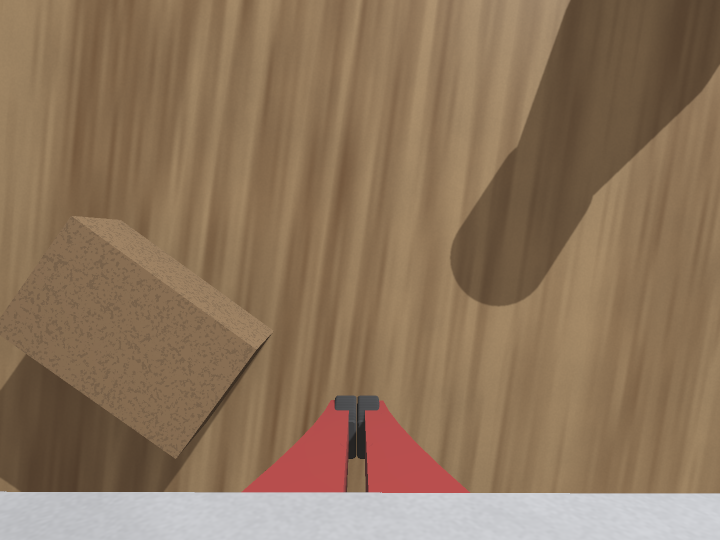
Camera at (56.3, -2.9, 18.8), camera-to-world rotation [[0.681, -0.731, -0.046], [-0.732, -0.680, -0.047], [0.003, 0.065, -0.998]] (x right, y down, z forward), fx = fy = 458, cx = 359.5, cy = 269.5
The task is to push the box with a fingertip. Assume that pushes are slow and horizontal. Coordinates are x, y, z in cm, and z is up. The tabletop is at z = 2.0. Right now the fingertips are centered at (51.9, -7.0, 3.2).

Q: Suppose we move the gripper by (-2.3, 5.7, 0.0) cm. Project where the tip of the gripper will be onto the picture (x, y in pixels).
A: (190, 349)

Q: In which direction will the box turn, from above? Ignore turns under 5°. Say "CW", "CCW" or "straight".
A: straight

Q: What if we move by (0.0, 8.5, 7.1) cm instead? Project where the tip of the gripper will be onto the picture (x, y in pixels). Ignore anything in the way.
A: (17, 249)

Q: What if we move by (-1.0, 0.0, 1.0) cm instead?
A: (336, 445)

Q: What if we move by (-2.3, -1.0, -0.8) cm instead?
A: (333, 465)

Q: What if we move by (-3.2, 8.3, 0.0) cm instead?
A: (116, 318)

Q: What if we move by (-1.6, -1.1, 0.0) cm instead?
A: (349, 465)
